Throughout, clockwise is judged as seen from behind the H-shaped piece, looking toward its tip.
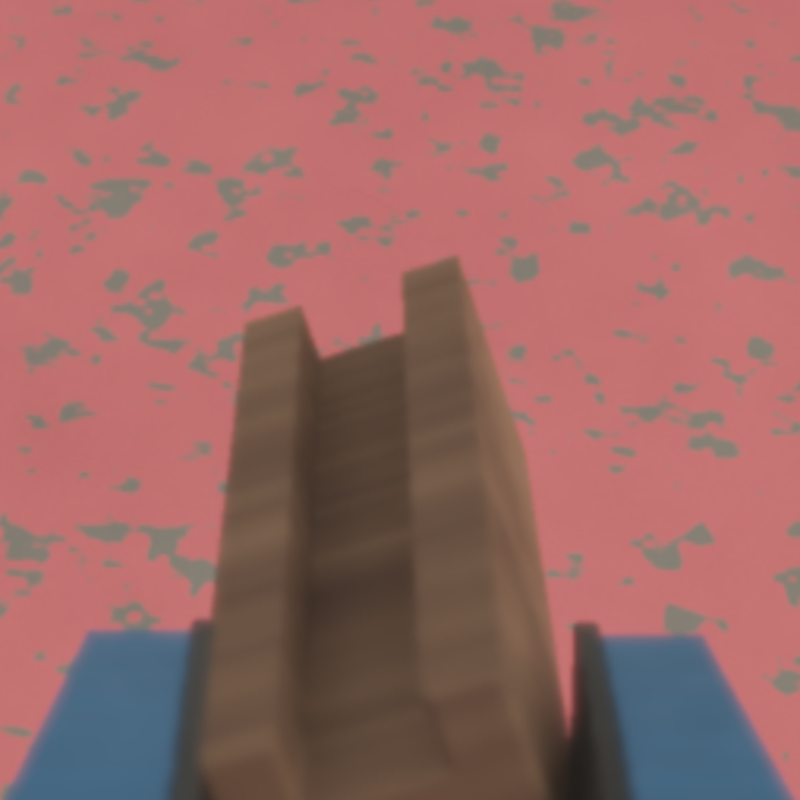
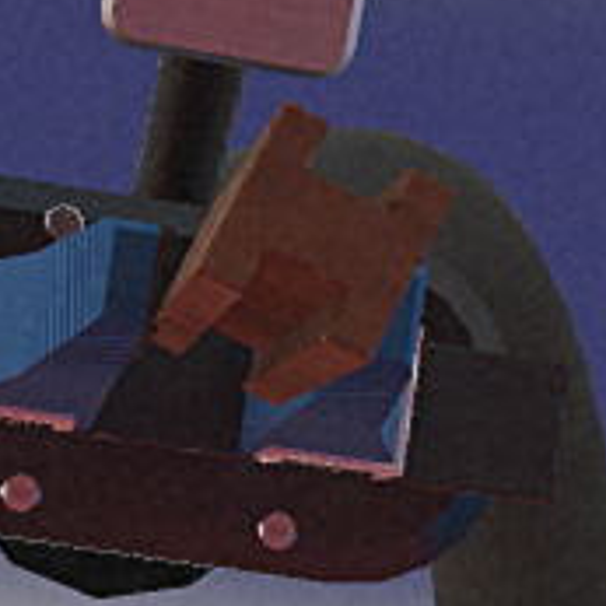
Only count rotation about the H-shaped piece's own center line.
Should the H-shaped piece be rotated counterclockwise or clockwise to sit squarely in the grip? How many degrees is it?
Clockwise, 19.1°
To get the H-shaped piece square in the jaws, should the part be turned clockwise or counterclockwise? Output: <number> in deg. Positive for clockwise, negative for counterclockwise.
19.1
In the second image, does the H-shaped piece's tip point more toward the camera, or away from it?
Toward
